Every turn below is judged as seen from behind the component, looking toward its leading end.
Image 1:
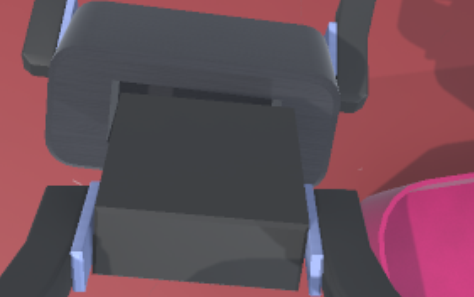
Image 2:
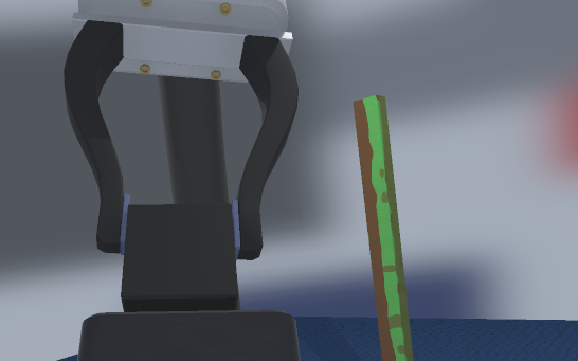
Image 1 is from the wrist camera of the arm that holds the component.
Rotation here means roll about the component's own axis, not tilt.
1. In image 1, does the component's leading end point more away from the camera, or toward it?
away
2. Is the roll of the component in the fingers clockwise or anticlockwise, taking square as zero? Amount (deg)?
clockwise, 5°
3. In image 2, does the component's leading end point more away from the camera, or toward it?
toward
